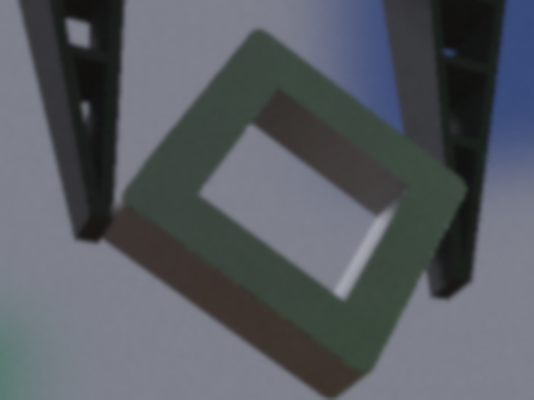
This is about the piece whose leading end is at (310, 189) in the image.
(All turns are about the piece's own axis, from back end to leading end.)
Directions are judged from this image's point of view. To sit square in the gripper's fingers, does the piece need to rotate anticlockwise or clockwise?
Anticlockwise

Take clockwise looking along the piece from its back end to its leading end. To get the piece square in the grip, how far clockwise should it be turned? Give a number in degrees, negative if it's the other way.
+31

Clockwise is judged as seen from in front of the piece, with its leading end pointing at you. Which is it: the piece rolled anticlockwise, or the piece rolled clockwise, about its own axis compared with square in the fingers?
Clockwise

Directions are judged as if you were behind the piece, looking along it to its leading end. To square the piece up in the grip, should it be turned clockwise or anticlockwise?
Clockwise
